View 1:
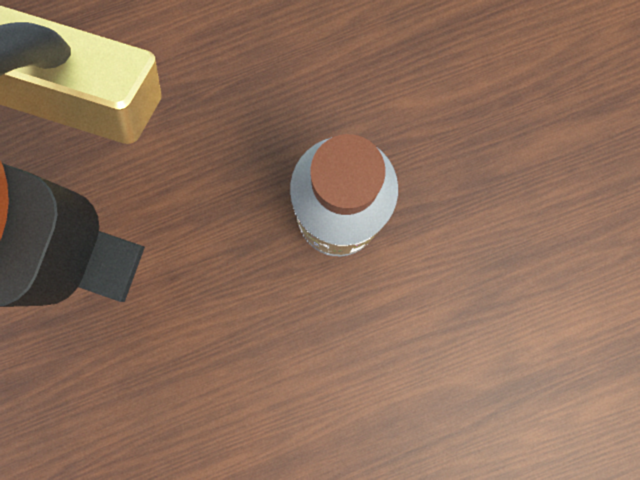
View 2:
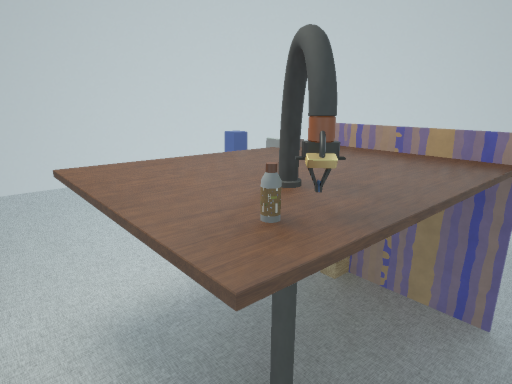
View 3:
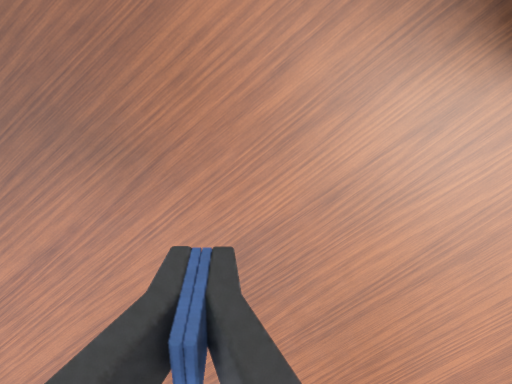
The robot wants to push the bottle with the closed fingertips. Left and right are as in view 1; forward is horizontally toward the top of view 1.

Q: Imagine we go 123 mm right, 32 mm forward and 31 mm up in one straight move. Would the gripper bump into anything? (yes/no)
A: yes
